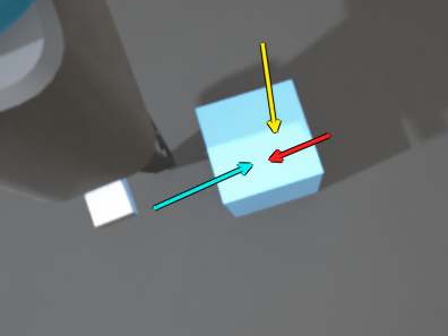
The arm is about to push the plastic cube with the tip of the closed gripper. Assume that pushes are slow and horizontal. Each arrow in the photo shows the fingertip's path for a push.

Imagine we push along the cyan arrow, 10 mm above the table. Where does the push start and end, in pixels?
From (154, 208) to (249, 165)

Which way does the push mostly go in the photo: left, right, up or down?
right

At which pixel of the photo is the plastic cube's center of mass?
(261, 154)

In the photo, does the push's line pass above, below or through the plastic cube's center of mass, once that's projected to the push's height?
Through it

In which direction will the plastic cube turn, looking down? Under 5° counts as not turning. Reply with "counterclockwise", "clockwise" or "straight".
straight
